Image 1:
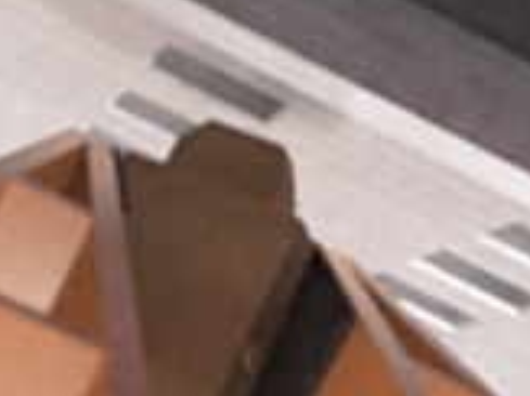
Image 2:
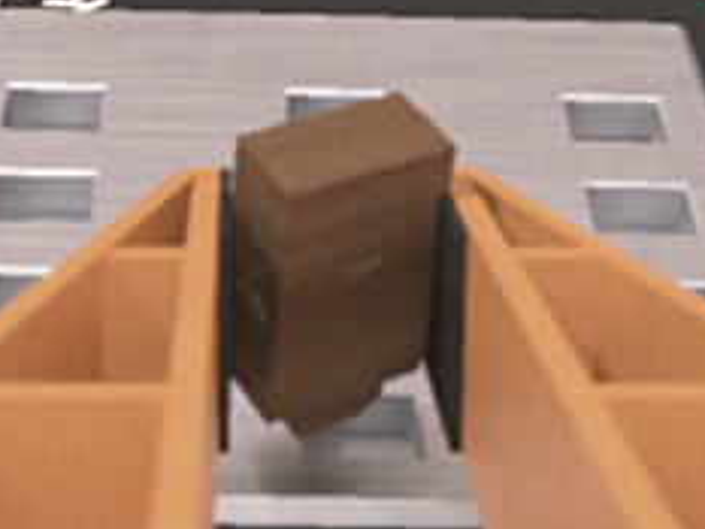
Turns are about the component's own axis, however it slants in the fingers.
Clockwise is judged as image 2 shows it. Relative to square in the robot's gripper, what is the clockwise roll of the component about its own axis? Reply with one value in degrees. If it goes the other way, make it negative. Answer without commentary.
-28.6
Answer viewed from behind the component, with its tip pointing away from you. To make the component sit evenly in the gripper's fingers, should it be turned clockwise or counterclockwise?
clockwise
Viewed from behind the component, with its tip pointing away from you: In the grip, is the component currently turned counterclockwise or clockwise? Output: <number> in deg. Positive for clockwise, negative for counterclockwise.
-28.6
